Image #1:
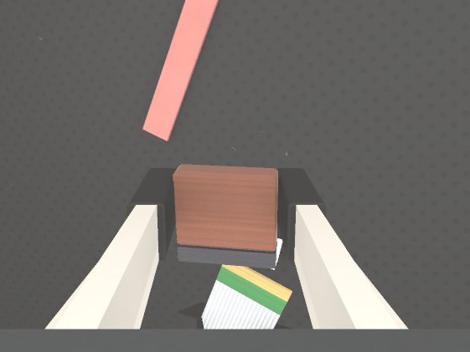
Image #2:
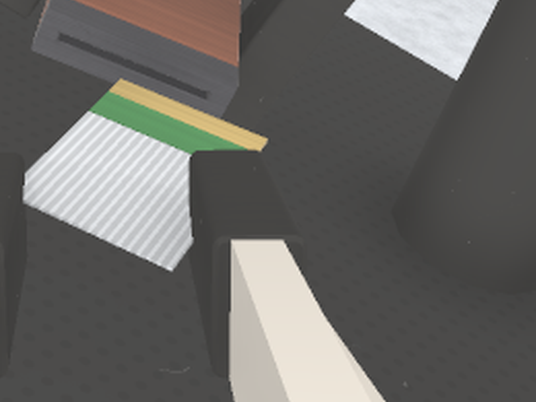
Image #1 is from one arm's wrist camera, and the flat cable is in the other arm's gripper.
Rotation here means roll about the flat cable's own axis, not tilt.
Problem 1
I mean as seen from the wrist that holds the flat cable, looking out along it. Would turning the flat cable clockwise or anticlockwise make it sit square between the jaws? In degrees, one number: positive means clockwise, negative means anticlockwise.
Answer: -11
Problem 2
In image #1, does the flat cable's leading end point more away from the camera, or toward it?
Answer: toward
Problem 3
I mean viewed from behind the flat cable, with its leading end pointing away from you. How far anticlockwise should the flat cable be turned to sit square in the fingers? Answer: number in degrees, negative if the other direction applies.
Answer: +11
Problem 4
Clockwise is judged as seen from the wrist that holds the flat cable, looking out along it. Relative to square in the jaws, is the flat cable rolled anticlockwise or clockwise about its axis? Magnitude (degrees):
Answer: clockwise, 11 degrees
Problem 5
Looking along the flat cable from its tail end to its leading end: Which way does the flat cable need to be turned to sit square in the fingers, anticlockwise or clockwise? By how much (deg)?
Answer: anticlockwise, 11 degrees
